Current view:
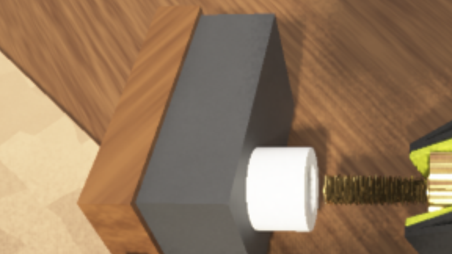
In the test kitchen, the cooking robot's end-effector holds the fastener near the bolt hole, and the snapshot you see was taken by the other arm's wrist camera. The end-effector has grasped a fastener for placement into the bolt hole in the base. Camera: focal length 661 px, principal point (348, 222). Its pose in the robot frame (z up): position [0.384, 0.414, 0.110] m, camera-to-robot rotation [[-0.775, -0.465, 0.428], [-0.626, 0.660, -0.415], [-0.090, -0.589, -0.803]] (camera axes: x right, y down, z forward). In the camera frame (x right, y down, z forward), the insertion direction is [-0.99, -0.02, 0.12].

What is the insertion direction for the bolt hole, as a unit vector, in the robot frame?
[0.83, 0.56, 0.00]
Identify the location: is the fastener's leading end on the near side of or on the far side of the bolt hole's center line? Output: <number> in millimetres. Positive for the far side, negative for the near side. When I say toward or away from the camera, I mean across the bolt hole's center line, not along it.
0.0
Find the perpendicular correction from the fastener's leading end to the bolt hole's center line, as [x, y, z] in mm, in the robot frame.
[0.0, 0.0, 0.0]
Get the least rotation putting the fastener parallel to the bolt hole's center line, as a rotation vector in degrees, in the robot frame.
[0, 0, 0]
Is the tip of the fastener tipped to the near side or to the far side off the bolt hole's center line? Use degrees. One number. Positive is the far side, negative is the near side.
0
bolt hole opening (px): (311, 189)
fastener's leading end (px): (326, 189)
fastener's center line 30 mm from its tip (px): (446, 191)
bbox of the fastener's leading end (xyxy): [323, 174, 328, 204]
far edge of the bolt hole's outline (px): (314, 189)
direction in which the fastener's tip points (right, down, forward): [-0.99, -0.02, 0.13]
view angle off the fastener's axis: 81°
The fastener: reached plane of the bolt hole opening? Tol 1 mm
no
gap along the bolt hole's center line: 3.8 mm
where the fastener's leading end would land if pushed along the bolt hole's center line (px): (311, 189)
